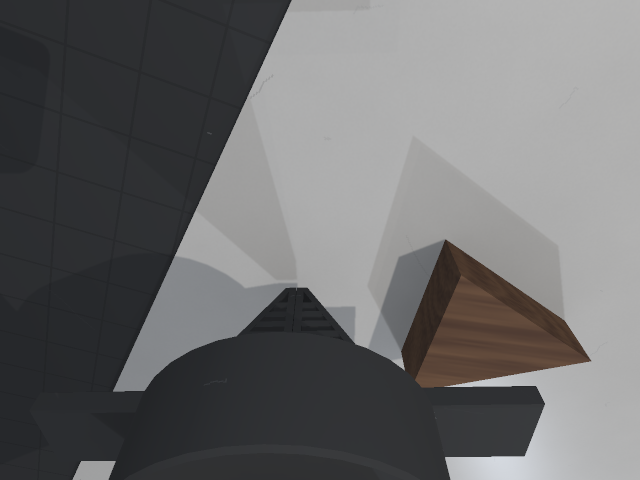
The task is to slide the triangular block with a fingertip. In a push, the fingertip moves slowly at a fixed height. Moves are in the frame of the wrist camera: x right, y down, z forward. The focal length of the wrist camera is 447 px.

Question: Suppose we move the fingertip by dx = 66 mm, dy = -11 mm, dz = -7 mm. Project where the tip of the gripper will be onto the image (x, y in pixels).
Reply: [498, 266]

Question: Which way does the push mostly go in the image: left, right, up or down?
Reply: right

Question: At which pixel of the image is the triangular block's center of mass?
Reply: [478, 326]

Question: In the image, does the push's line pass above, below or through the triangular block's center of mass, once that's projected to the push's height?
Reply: Above it

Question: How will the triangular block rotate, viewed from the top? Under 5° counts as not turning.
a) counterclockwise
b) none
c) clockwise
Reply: c

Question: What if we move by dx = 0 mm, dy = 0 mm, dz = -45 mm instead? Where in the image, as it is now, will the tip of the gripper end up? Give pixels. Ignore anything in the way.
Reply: [287, 320]
